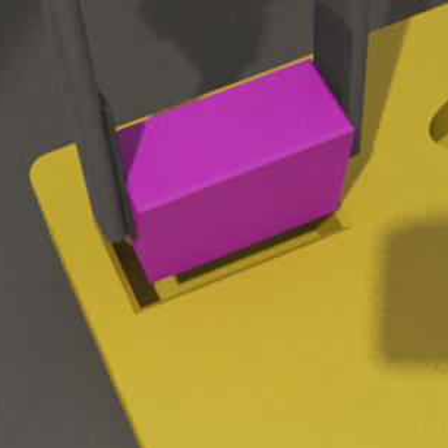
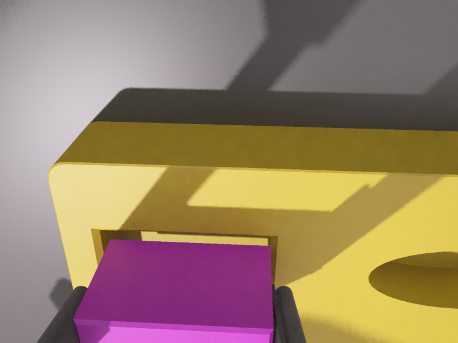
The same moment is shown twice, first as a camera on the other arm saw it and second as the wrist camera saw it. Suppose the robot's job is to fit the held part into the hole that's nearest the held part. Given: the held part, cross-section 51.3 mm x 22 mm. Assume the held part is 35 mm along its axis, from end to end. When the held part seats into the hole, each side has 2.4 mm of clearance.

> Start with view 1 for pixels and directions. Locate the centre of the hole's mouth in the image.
(221, 221)
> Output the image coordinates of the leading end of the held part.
(227, 214)
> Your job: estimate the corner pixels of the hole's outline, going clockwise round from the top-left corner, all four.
(101, 219), (297, 143), (344, 223), (139, 305)
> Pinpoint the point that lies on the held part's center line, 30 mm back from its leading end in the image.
(227, 142)
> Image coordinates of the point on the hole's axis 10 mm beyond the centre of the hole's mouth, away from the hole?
(221, 199)
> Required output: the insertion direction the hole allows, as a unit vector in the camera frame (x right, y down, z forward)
[0.05, 0.39, 0.92]
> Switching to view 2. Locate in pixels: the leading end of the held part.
(191, 266)
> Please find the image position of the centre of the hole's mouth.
(185, 268)
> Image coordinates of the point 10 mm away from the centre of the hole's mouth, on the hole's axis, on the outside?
(180, 290)
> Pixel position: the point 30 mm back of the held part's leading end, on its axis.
(176, 341)
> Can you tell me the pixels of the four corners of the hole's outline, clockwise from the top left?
(97, 233), (271, 240), (267, 301), (108, 294)
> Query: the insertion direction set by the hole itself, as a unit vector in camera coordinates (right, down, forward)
[0.06, -0.49, 0.87]
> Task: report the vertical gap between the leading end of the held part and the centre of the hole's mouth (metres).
0.000 m
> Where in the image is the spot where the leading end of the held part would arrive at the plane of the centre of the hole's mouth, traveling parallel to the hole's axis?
(191, 266)
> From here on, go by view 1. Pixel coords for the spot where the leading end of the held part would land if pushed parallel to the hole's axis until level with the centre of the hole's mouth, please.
(227, 214)
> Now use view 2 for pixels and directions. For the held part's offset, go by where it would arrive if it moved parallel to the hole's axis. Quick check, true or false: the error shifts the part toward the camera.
True
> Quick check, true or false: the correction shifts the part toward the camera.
False
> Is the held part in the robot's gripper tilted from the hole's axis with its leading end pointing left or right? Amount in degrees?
0 degrees
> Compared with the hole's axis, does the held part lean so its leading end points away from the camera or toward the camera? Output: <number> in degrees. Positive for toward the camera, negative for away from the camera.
0
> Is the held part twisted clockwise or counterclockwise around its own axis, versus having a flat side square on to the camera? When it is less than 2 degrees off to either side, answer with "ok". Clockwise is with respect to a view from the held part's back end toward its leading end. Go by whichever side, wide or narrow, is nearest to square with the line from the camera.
Counterclockwise
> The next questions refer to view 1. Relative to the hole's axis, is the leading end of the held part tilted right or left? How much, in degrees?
0 degrees
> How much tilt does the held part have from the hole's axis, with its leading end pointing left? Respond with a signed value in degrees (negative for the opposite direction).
0
